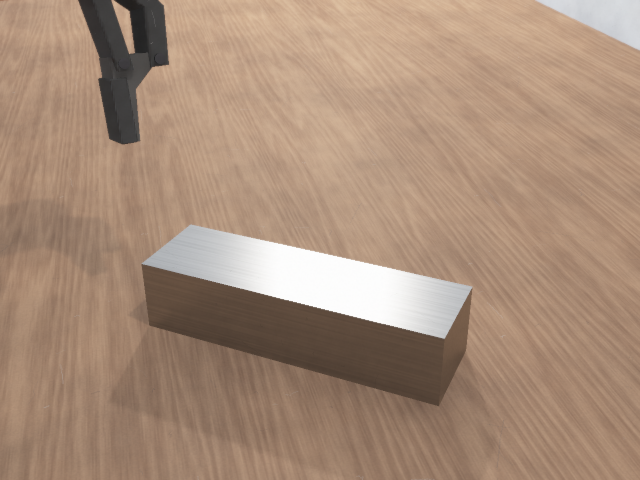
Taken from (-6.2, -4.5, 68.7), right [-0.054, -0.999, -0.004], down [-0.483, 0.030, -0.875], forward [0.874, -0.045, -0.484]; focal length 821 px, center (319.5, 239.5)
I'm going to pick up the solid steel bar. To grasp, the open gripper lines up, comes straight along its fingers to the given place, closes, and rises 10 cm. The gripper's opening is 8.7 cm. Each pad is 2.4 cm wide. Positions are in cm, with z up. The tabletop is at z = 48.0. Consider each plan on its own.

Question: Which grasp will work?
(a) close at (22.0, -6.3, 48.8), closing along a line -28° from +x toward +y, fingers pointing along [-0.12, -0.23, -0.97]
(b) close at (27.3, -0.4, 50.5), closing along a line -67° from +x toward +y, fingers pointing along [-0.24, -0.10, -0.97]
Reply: (a)
